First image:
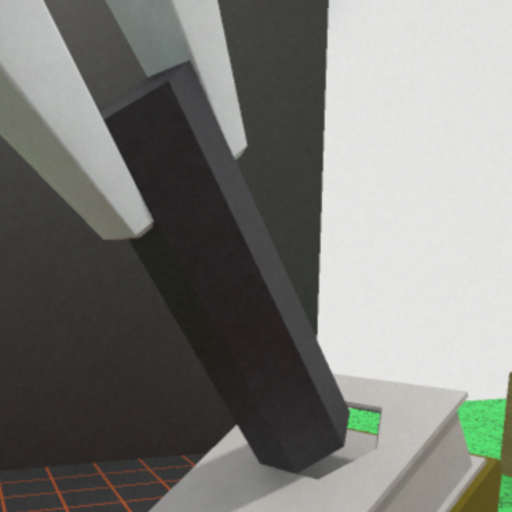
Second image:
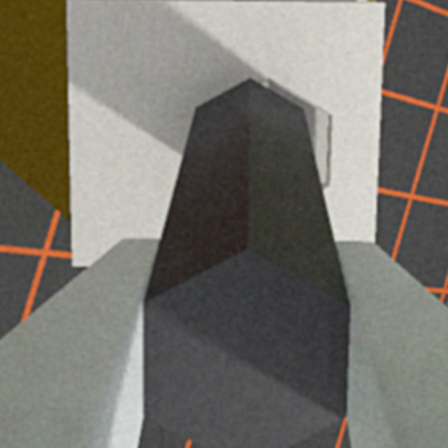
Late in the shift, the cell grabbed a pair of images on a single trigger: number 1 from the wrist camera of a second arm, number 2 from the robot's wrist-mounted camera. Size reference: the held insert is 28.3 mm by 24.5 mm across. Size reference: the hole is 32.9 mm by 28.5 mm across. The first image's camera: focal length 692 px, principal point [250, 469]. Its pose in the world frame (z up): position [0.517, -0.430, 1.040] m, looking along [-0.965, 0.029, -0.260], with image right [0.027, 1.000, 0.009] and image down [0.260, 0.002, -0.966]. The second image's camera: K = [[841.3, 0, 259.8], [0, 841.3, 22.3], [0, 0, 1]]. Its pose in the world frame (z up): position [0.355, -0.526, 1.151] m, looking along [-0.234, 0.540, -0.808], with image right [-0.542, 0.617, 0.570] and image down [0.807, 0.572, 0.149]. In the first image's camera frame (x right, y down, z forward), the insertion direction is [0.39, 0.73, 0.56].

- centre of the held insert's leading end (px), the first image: [304, 438]
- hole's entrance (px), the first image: [326, 437]
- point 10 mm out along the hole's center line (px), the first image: [314, 408]
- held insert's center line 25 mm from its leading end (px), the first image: [267, 365]
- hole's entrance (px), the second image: [266, 150]
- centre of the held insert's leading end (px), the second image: [249, 138]
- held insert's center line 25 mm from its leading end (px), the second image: [248, 174]
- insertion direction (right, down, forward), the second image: [-0.04, -0.17, 0.98]
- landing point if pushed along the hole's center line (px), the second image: [249, 135]
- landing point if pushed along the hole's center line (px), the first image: [307, 444]

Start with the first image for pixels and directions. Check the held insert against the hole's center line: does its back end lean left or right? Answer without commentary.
left

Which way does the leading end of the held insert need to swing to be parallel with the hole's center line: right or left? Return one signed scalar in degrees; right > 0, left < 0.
-2

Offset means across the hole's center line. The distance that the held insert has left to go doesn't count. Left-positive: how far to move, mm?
-5.4 mm

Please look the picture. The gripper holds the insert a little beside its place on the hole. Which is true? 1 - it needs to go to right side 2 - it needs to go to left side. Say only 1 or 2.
1

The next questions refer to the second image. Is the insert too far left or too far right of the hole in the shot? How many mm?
Left, 3.6 mm
